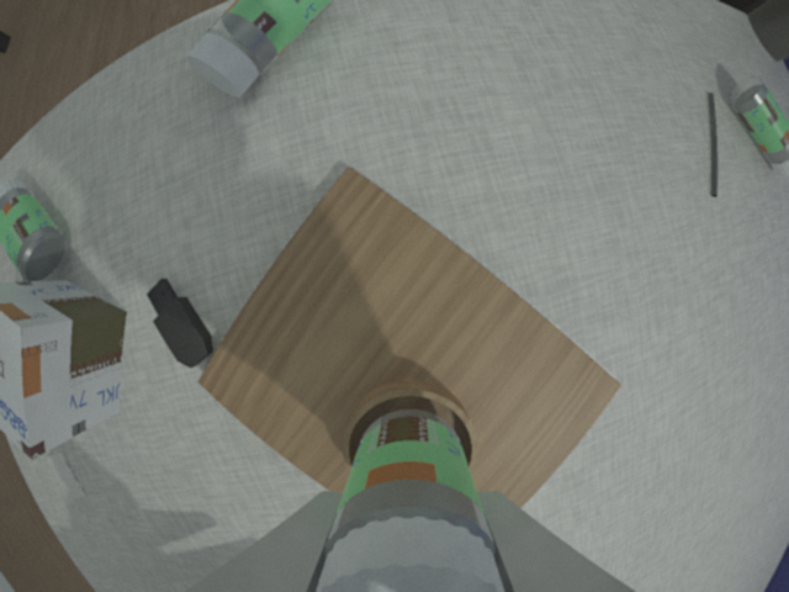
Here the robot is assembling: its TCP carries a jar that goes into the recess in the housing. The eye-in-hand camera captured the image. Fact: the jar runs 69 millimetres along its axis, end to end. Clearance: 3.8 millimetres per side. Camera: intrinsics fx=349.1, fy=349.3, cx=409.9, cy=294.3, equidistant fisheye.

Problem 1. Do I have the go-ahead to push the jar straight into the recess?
Yes. It's lined up and straight, so slide it straight in.
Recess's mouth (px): (410,453)
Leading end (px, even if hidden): (410,454)
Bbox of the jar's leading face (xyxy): [365, 413, 454, 490]
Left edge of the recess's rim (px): (348,452)
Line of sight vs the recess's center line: 26 degrees
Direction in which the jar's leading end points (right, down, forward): [0.00, 0.00, 1.00]
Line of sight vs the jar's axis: 26 degrees
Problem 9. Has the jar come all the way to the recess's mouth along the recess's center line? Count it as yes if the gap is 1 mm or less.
Yes
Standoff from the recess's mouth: 0 mm
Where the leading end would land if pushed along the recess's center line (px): (410,453)
